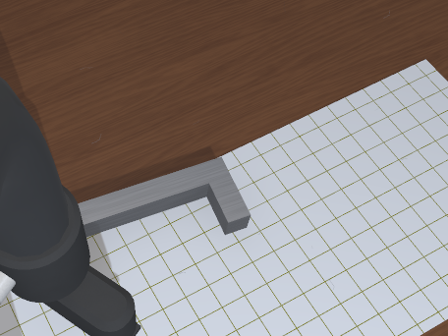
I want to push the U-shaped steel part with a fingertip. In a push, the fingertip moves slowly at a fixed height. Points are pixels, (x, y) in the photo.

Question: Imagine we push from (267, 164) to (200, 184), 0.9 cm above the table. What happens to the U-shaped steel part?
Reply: It slides along with almost no turn.
